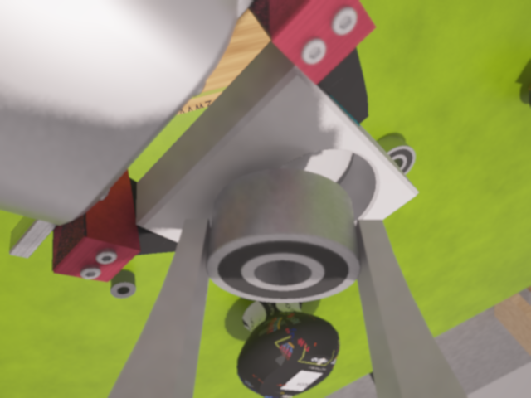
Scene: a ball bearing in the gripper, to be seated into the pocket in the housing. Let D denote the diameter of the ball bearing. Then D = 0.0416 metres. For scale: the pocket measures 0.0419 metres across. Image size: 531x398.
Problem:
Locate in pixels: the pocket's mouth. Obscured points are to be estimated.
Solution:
(317,203)

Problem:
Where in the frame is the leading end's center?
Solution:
(282,214)

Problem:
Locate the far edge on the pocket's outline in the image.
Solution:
(330,238)

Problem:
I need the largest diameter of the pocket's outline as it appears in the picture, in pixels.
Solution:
128 px

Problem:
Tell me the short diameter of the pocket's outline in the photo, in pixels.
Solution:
85 px

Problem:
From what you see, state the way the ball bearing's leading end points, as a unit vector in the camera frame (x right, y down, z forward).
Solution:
[0.02, -0.80, 0.60]

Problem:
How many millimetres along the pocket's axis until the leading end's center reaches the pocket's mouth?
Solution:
6.3 mm

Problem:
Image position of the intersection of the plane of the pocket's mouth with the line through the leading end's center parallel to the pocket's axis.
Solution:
(277,200)

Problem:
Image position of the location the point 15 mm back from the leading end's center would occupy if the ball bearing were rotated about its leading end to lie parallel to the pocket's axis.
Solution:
(296,252)

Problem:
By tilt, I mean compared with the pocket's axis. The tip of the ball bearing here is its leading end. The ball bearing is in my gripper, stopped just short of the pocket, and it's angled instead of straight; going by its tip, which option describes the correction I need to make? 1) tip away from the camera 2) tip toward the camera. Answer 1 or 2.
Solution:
1

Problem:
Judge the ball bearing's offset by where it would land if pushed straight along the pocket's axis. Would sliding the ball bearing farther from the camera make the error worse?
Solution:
No

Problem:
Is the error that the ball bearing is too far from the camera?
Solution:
No

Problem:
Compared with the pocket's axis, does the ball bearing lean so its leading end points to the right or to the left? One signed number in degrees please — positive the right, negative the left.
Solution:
+17

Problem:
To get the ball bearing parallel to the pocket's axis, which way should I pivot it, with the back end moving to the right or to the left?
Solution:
Right
